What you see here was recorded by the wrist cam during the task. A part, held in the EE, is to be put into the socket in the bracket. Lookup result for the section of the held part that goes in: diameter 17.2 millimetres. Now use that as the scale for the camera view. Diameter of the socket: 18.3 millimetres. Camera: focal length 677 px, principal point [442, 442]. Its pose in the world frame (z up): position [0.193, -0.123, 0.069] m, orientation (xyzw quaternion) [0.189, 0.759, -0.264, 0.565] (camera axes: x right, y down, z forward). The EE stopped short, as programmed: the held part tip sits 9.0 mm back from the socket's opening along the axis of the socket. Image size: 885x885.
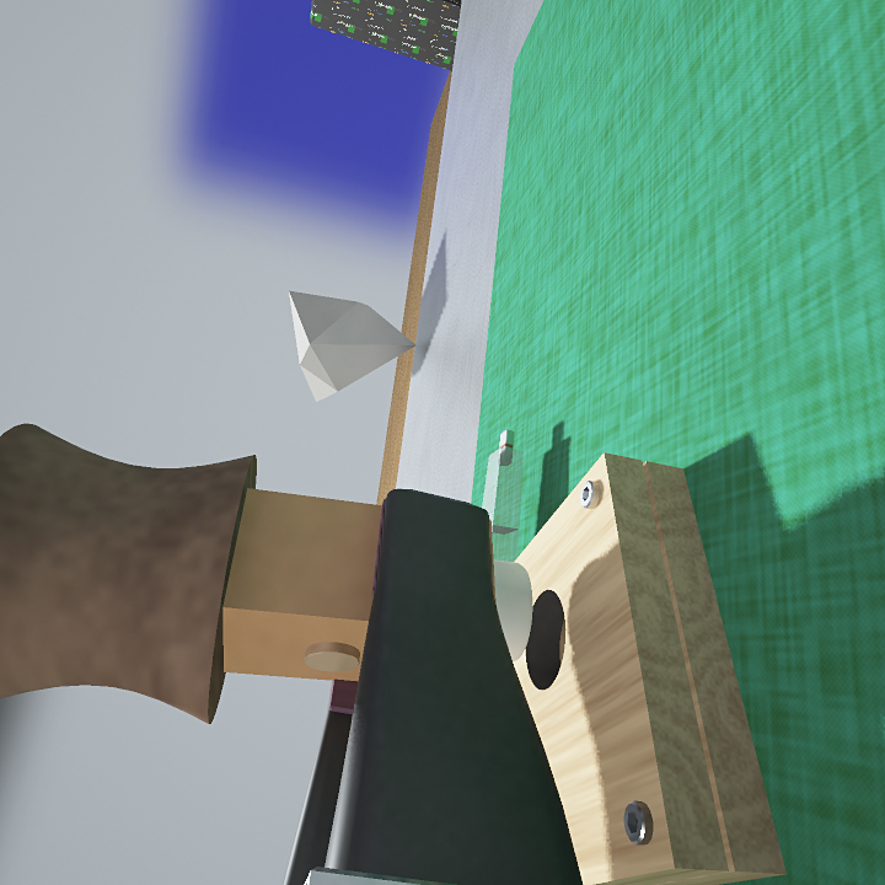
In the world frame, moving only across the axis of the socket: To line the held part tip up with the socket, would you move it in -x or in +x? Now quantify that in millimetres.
8.5 mm +x

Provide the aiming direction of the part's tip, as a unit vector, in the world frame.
[-0.05, -0.02, -1.00]

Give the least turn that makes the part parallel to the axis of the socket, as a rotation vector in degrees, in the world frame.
[1, -3, 0]

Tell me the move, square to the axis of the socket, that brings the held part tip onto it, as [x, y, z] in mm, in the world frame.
[8.5, 0.5, 0.0]

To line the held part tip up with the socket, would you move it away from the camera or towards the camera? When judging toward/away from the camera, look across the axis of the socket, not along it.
Away

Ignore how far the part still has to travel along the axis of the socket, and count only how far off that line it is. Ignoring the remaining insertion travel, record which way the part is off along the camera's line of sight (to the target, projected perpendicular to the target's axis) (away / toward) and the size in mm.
Toward, 7.5 mm

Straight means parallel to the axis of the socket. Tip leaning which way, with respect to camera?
Toward the camera.

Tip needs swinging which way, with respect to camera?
Away from the camera.

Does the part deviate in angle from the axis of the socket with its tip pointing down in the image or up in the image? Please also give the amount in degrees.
2 degrees up
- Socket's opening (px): [544, 638]
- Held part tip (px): [516, 612]
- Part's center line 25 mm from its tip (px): [375, 598]
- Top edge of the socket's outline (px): [548, 589]
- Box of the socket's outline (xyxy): [525, 589, 565, 690]
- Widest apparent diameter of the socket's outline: 101 px
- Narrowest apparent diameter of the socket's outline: 40 px
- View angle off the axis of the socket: 66 degrees
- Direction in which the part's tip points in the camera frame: [0.97, 0.15, 0.19]
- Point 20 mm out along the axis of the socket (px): [442, 625]
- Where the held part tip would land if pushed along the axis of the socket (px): [563, 618]
